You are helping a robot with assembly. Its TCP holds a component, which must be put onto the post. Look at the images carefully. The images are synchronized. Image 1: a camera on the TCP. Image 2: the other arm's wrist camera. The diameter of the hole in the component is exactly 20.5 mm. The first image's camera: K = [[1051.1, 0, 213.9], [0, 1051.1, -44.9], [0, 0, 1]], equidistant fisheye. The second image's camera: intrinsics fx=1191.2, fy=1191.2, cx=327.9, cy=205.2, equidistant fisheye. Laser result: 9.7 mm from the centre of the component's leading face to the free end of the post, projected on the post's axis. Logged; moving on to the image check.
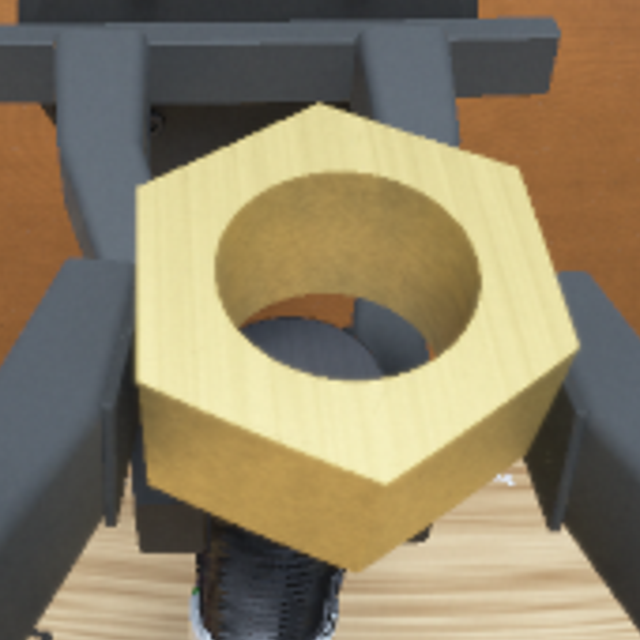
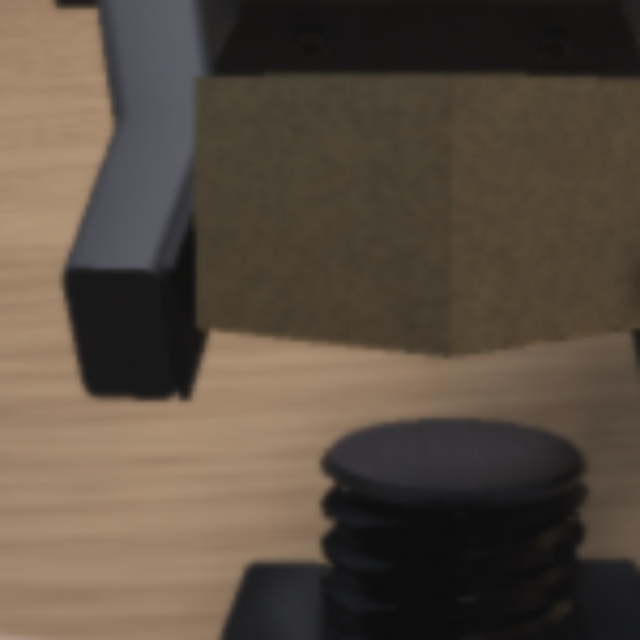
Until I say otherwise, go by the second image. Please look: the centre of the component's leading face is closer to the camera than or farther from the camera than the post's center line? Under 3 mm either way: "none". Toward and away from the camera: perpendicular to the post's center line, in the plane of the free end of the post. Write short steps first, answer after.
The second image: leading end at (421, 306), post at (455, 450)
The first image: leading end at (329, 384), post at (292, 390)
Let g be the gap along the axis, d the offset away from the second image's camera, and s the offset to the right in the second image
s ≈ -2.7 mm
In the second image it looks 10.8 mm out along the axis: 0.96 g + 0.29 d = 10.8
In the first image it looks 0.9 mm out along the axis: 0.52 g - 0.85 d - 0.08 s = 0.9
Solving: g = 9.7 mm, d = 5.1 mm
Answer: Farther

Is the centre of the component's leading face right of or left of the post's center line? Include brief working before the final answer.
Leading end at (421, 306), post at (455, 450)
Gap along the axis ≈ 9.7 mm
Pushed straight on, it lands at (419, 431)
Its miss has a component of 35.9 px left
Scale that way ≈ 13.39 px/mm
Offset = 35.9 / 13.39 = 2.7 mm
Answer: Left

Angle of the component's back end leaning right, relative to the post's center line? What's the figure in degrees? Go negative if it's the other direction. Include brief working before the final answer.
Leading end at (421, 306)
10 mm back along its center line: (422, 173)
If it were straight, that would be at (422, 173)
The difference has a component of 0.0 px left
At about 13.43 px/mm, that's 0.0 / 13.43 = 0.0 mm
Its back end leans asin(0.0 / 10) = 0° that way
Answer: 0
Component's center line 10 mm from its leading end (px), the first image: (340, 320)
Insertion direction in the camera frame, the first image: [0.00, 0.82, 0.58]
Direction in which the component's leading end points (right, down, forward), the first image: [0.00, 0.82, 0.58]
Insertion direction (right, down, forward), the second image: [0.00, 1.00, 0.09]
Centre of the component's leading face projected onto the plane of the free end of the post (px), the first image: (320, 436)
